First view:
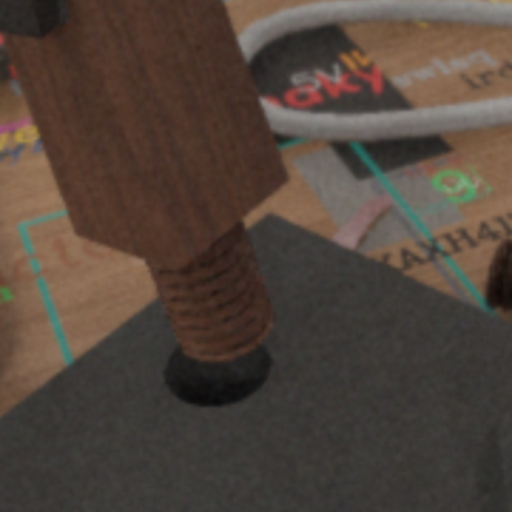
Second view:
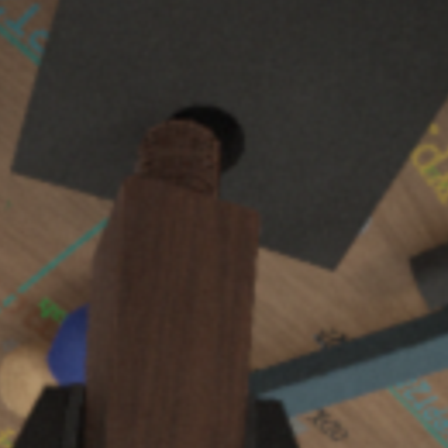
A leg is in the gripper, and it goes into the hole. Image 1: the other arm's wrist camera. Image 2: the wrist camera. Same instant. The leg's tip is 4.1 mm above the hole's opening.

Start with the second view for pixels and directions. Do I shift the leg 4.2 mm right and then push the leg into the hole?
Not yet. Tilt the leg's rear end 10° toward the camera, pivoting on its tip. Then make that move, and slide it straight in.
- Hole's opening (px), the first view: (217, 367)
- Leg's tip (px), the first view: (227, 331)
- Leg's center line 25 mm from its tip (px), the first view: (177, 195)
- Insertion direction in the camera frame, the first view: [0.10, 0.67, 0.74]
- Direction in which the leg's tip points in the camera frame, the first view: [0.25, 0.70, 0.67]
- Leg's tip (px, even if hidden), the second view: (179, 150)
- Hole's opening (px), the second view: (201, 142)
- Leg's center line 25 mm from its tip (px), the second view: (172, 244)
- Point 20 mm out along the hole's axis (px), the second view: (200, 198)
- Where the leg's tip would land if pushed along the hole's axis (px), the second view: (180, 139)
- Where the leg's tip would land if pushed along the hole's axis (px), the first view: (231, 350)

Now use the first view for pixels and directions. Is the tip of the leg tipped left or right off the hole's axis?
Right
